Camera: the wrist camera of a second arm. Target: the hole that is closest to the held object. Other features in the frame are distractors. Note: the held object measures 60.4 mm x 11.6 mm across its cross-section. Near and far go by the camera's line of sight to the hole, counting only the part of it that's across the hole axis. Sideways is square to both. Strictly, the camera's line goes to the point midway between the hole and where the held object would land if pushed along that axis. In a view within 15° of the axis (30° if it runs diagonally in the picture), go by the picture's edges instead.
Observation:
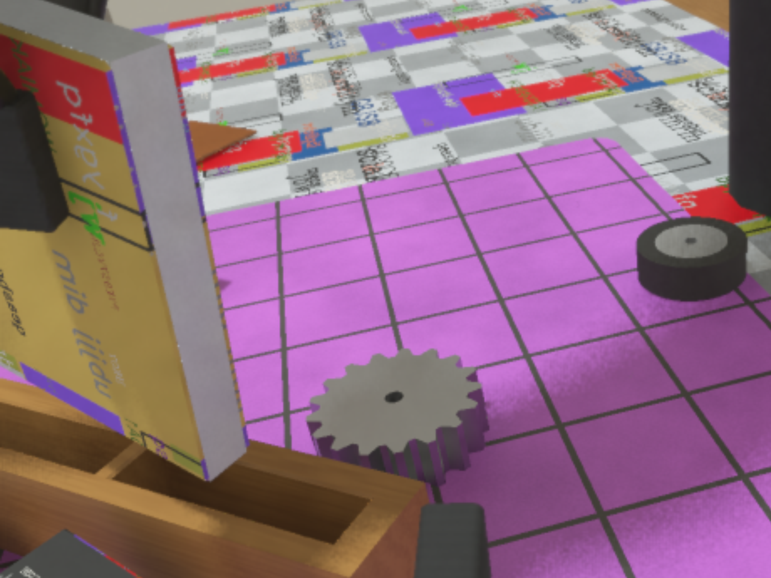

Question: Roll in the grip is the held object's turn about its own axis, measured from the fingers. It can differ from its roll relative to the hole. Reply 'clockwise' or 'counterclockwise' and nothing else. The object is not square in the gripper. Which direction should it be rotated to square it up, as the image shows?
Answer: counterclockwise

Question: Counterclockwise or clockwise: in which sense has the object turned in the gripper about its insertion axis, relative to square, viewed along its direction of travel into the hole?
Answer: Clockwise

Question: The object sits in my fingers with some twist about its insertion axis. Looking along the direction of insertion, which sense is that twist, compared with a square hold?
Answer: Clockwise

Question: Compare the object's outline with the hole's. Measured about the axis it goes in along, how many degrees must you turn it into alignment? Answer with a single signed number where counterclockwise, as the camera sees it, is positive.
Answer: +5 degrees

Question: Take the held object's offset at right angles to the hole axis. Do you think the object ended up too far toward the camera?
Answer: No

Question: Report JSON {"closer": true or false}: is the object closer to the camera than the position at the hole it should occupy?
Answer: {"closer": false}

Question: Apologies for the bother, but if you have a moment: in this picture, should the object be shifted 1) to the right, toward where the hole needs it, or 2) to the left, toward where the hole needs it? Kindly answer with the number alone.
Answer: 1

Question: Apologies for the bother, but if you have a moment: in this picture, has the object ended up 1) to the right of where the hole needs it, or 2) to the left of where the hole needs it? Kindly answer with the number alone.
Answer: 2

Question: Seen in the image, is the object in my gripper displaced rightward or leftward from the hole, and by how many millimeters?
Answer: Leftward, 14.6 mm

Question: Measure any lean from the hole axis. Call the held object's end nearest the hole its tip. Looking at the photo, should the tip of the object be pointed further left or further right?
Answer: It should be pointed further right.

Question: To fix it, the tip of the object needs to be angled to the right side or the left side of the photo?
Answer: It needs to be angled to the right side.

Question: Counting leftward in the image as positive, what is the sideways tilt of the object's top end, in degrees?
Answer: -6°

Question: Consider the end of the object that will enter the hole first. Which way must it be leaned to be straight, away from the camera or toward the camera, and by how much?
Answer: Toward the camera, 10°
